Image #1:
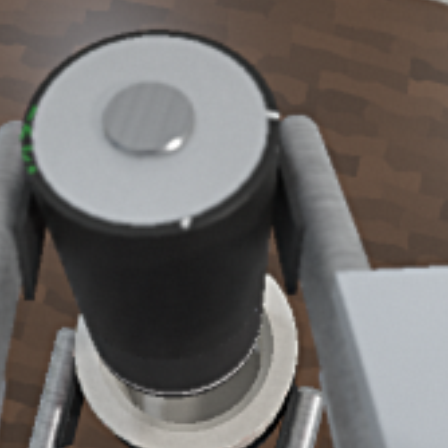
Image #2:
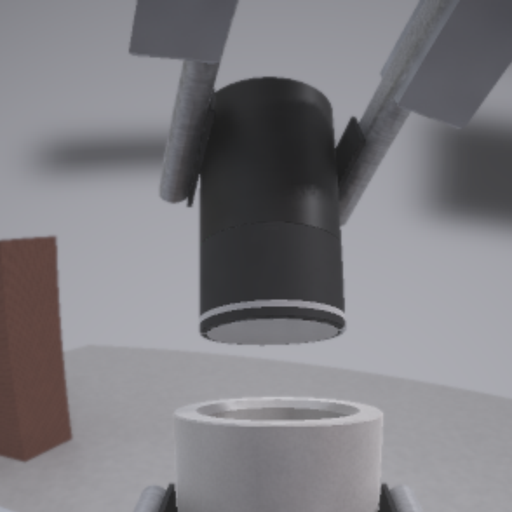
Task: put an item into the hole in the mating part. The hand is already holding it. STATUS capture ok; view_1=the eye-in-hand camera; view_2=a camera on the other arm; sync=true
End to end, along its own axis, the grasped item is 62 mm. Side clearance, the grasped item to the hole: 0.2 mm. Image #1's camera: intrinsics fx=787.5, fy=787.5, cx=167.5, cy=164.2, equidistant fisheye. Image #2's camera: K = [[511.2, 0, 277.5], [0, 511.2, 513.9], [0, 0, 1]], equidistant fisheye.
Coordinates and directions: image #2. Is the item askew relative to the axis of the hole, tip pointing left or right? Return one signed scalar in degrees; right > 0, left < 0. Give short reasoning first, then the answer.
Tip at [272, 333]
50 mm back along its center line: [267, 146]
If it were straight, that would be at [272, 130]
The difference has a component of 5.1 px left
At about 4.21 px/mm, that's 5.1 / 4.21 = 1.2 mm
Its back end leans asin(1.2 / 50) = 1° that way, so its tip points right
Final answer: +1
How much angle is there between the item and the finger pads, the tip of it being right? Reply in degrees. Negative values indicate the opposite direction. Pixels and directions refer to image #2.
+4
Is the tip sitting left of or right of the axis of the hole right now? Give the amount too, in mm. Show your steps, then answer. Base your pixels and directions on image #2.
Tip at [272, 333], hole at [277, 408]
Gap along the axis ≈ 17.1 mm
Pushed straight in, it lands at [272, 407]
Its miss has a component of 5.1 px left
Scale that way ≈ 4.36 px/mm
Offset = 5.1 / 4.36 = 1.2 mm
Final answer: 1.2 mm left
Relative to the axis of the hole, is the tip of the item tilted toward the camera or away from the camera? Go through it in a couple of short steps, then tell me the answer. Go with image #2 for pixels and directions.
If it were straight, the item would be seen about 91° from end-on
It's seen about 101° from end-on
Its back end leans 101 - 91 = 10° away from the camera, so its tip points toward the camera
Final answer: toward
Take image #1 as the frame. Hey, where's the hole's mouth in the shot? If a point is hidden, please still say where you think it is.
[184, 344]
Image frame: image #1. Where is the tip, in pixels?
[175, 317]
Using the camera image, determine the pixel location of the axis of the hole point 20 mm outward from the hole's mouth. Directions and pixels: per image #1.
[177, 324]
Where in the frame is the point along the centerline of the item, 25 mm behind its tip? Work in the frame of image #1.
[166, 256]
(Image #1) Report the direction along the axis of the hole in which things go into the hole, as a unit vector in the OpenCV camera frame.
[0.09, 0.41, 0.91]
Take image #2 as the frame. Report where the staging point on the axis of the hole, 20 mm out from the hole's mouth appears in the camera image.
[277, 320]
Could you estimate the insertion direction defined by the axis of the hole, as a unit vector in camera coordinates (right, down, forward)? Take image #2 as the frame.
[0.00, 0.94, 0.33]
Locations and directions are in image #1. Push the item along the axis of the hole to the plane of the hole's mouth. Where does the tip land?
[181, 335]
